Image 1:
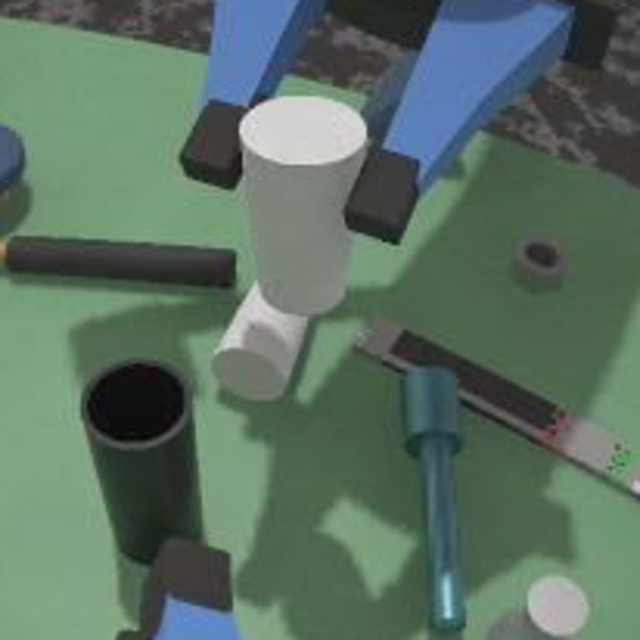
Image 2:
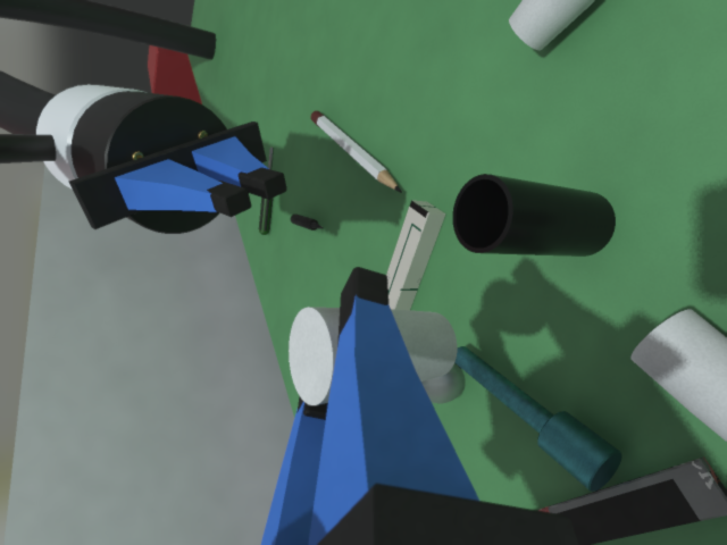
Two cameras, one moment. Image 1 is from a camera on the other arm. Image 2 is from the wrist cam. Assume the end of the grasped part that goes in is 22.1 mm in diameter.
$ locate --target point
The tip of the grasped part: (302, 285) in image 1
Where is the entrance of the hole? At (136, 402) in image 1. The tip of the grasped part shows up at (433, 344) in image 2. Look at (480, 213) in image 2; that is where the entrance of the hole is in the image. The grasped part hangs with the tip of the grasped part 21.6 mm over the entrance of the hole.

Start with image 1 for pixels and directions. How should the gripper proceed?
Move the grasped part 37.9 mm left and 13.6 mm toward the camera. Then guide it straight in.
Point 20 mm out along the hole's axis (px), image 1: (126, 344)
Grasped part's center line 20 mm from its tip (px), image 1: (302, 214)
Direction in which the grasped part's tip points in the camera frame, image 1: [0.07, 0.53, 0.84]
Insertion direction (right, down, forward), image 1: [0.04, 0.52, 0.85]
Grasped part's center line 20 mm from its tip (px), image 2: (379, 349)
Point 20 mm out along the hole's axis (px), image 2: (433, 209)
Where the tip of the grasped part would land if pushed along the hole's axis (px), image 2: (484, 338)
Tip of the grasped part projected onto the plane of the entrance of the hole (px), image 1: (298, 349)
